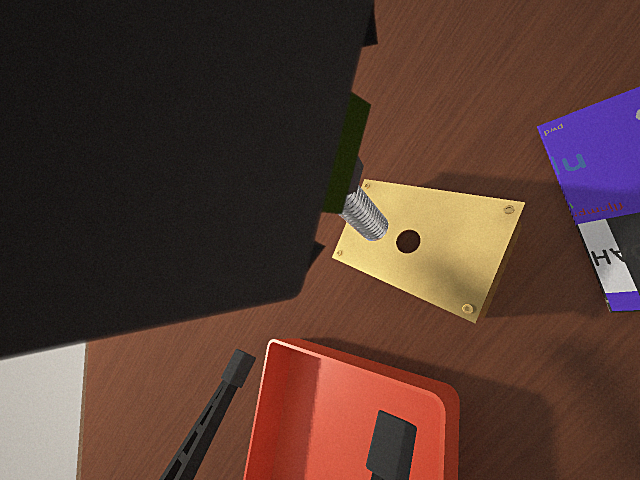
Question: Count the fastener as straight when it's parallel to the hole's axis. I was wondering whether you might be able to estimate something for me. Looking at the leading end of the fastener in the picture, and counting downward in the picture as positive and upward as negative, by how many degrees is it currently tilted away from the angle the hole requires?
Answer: +6°

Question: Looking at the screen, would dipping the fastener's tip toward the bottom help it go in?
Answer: No

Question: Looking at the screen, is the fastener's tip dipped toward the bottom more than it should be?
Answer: Yes

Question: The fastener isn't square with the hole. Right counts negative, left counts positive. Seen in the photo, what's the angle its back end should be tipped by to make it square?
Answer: 5°

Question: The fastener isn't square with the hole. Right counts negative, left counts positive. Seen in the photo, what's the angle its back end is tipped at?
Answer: -5°

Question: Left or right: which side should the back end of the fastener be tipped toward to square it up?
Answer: Left

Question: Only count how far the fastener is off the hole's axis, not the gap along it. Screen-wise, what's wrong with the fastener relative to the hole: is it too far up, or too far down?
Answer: It's too far down on the screen.

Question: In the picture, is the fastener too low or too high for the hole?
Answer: It's too low in the picture.

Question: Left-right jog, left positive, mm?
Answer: -2 mm

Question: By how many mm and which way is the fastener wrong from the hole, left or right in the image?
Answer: 2 mm left
